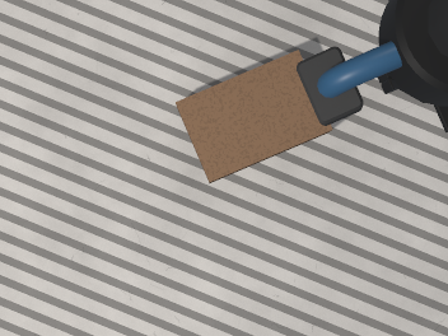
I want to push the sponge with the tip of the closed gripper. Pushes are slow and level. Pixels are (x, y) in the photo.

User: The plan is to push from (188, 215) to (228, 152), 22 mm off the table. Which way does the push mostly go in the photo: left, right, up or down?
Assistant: up

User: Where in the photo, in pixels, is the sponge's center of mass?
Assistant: (253, 118)

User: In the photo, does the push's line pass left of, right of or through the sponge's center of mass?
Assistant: Through it

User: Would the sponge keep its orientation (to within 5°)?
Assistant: Yes
